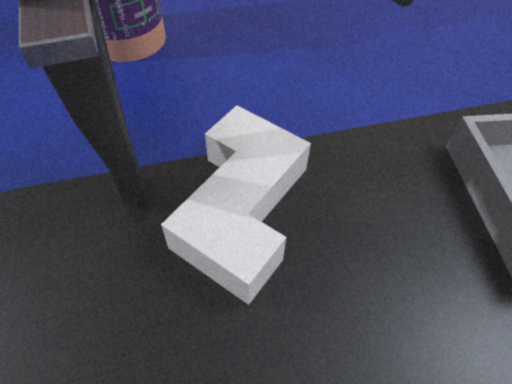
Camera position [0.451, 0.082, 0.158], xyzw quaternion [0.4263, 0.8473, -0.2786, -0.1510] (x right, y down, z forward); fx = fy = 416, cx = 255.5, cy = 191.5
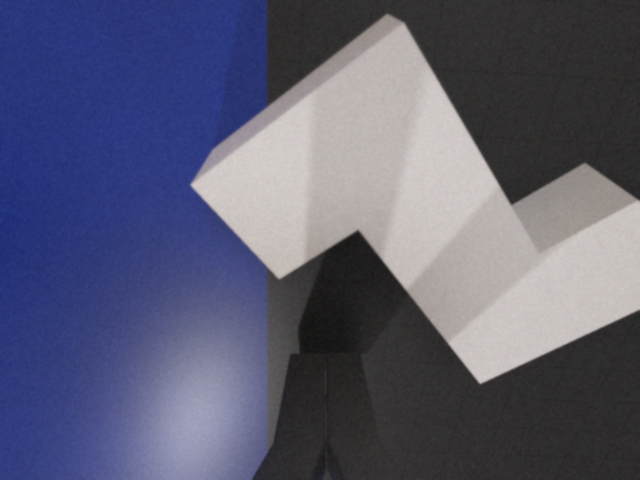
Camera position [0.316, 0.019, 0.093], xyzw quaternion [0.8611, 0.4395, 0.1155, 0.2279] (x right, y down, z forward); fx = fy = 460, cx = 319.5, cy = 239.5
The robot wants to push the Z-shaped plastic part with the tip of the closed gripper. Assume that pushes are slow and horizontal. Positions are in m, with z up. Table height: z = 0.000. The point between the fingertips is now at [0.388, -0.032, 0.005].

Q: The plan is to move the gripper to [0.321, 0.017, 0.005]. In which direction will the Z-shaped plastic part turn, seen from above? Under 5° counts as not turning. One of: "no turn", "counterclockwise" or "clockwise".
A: clockwise
